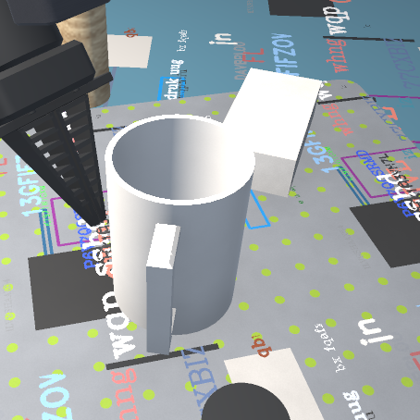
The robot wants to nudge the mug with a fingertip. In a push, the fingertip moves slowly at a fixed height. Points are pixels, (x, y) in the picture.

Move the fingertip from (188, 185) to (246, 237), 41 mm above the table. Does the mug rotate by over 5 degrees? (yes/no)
yes
